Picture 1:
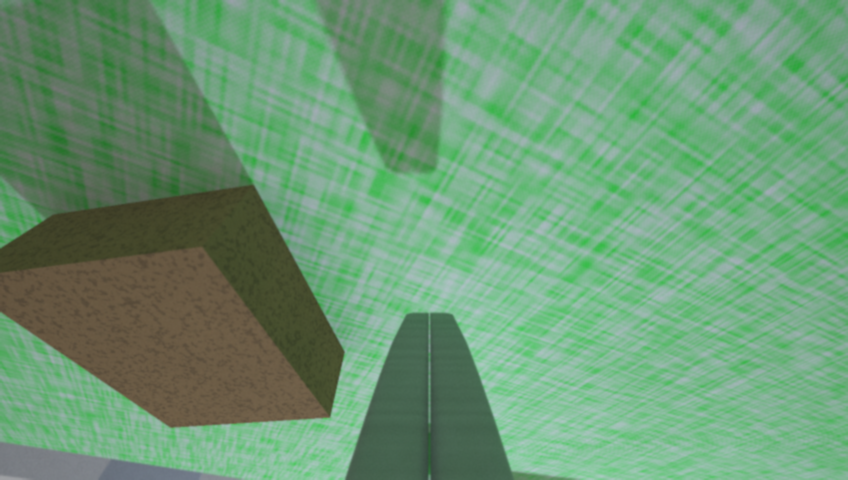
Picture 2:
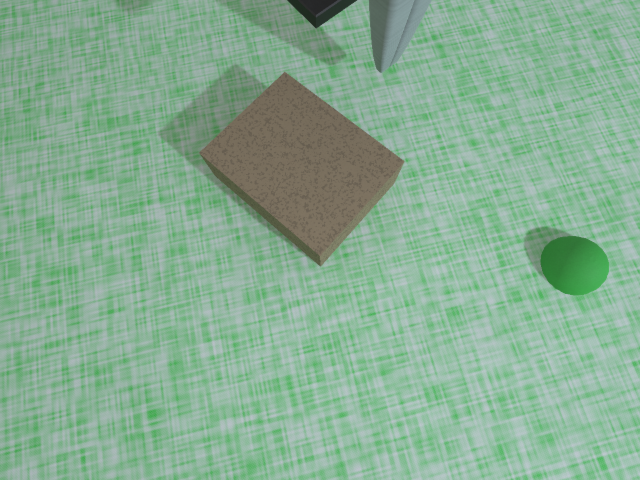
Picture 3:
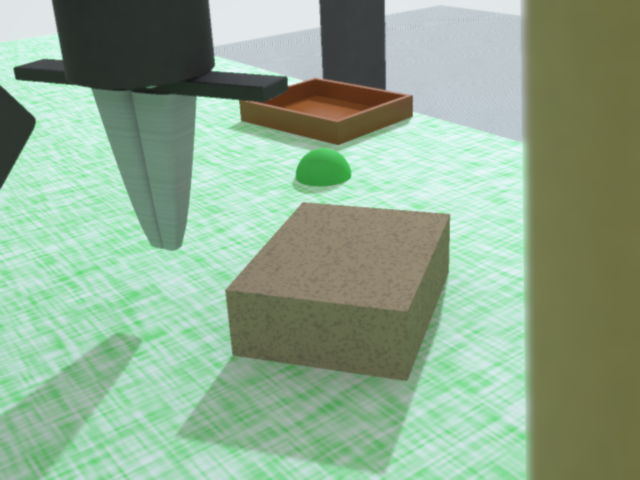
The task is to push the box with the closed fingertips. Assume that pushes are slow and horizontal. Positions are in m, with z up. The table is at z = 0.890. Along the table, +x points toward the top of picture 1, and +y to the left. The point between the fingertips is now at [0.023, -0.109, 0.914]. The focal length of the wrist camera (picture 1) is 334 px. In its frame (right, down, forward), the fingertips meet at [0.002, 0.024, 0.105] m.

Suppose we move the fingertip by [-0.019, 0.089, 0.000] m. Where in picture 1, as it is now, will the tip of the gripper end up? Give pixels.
[177, 348]

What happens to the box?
It slides along with almost no turn.
